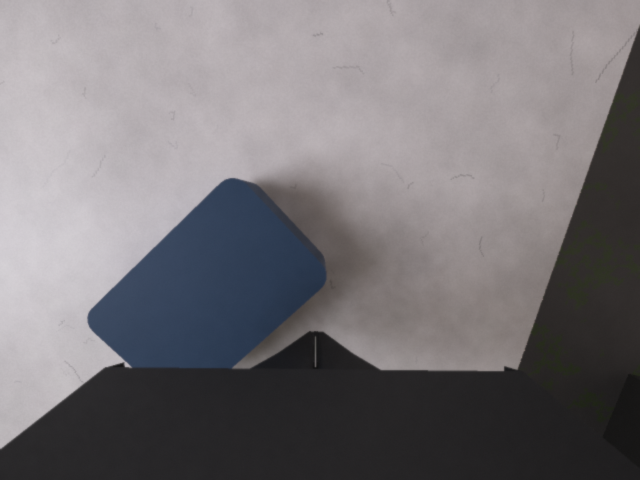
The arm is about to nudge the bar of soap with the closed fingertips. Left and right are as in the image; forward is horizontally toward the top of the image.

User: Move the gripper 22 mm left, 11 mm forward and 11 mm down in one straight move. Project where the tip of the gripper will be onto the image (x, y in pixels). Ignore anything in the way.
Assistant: (272, 315)

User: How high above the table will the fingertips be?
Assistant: 7 mm

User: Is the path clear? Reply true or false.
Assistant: false

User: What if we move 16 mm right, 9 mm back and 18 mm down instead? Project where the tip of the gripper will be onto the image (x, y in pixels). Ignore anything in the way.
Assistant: (345, 345)

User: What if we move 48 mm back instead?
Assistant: (316, 437)

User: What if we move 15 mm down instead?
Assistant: (316, 332)
